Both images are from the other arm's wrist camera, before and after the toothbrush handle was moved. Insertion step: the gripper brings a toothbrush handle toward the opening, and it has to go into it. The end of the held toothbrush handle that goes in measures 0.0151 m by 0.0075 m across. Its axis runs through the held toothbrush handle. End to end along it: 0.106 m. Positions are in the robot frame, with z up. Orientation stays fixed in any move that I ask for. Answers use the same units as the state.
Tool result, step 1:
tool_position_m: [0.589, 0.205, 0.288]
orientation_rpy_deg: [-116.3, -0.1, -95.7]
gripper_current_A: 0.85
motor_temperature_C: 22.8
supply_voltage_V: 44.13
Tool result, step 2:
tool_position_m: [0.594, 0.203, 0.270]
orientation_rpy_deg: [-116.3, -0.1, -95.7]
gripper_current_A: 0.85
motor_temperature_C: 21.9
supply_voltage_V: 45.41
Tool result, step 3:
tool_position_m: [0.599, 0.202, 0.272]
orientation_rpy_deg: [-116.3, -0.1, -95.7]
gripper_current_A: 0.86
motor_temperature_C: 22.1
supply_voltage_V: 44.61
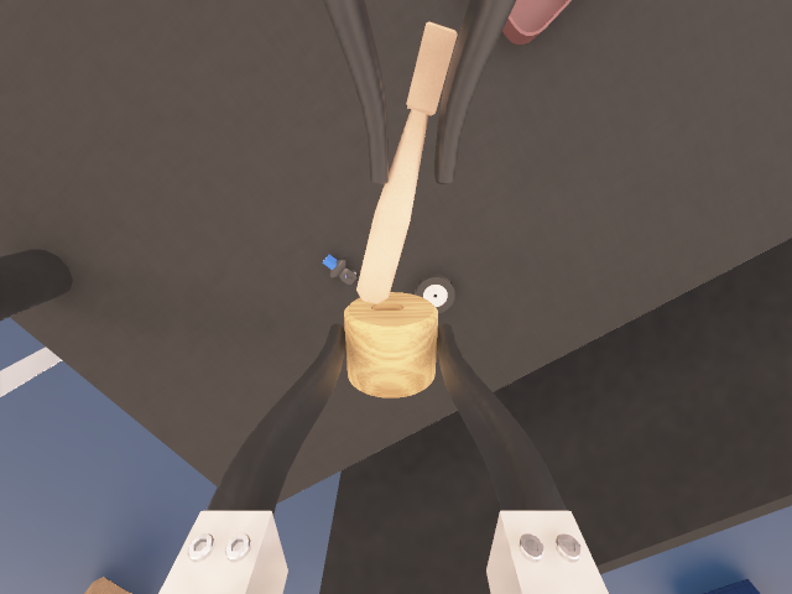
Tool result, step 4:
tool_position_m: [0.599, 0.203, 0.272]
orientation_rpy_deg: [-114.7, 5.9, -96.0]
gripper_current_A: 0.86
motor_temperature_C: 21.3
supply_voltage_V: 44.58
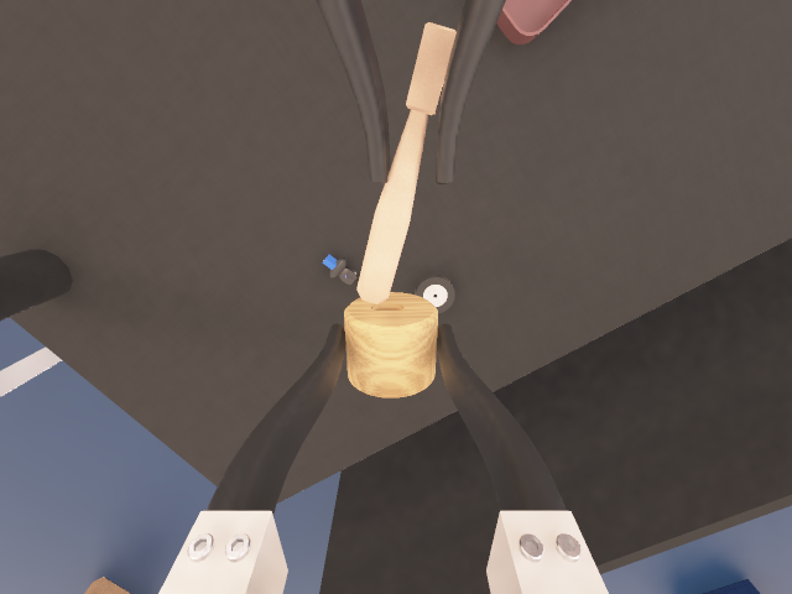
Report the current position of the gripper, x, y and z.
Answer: [0.599, 0.203, 0.272]

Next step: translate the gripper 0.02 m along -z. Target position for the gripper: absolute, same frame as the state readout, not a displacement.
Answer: [0.599, 0.203, 0.252]
